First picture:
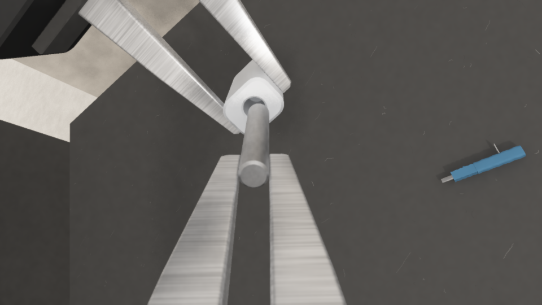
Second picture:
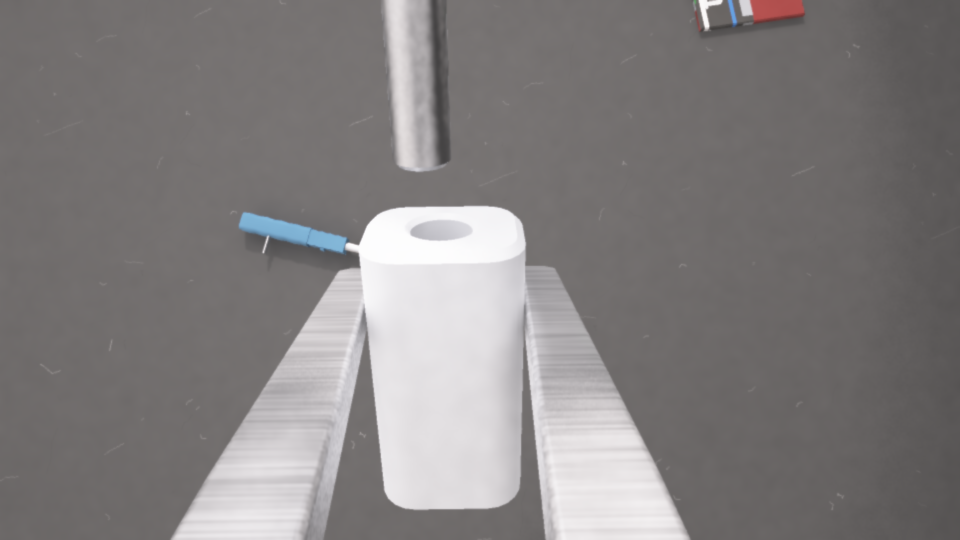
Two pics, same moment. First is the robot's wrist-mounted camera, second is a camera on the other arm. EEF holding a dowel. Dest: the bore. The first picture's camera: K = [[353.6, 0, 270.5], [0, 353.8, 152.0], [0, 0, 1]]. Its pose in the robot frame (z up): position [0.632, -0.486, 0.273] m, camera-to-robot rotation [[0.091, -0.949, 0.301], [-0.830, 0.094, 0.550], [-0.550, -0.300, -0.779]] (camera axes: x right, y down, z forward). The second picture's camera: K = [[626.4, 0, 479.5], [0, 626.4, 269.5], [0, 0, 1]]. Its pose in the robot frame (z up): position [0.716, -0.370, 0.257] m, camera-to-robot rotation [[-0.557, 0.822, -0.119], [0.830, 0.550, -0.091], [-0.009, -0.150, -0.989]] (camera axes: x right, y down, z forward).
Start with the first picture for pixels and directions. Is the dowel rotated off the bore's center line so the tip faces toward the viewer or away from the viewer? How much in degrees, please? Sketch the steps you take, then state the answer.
If it were straight, the dowel would be seen about 19° from end-on
It's seen about 19° from end-on
Its tail end leans 19 - 19 = 0°
So: 0°

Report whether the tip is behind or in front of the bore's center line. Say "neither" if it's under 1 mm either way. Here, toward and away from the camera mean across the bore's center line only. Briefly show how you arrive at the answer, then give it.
The first picture: tip at (258,113), bore at (254,108)
The second picture: tip at (422,164), bore at (441,226)
Let g be the gap along the axis, d the offset away from the first picture's camera, and s the offset to the right in the first picture
s ≈ 2.2 mm
In the first picture it looks 1.7 mm out along the axis: 0.31 g + 0.95 d - 0.02 s = 1.7
In the second picture it looks 10.1 mm out along the axis: 0.92 g + 0.23 d + 0.31 s = 10.1
Solving: g = 10.6 mm, d = -1.6 mm
So: in front
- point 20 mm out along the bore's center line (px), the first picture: (252,123)
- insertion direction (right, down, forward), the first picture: [0.00, -0.43, 0.90]
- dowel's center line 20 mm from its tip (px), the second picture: (415,32)
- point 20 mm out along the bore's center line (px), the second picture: (436,105)
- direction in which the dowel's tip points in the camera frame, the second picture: [0.01, 0.90, 0.45]
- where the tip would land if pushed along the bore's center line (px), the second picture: (425,225)
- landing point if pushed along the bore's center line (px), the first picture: (259,105)

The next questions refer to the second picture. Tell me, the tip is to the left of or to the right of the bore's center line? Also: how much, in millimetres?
left, 2.6 mm

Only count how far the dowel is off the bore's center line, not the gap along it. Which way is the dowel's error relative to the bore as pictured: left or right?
Left
